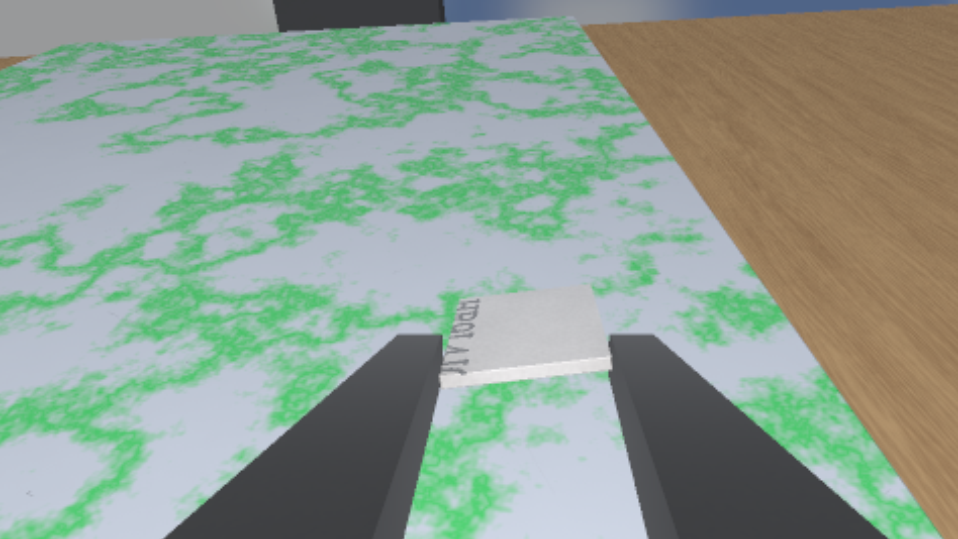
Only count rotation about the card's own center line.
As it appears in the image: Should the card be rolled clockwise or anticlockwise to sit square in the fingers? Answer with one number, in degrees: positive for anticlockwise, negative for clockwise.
-7

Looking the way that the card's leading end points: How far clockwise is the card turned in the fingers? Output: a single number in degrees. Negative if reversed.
-7

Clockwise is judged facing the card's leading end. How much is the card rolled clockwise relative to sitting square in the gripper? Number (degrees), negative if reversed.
7
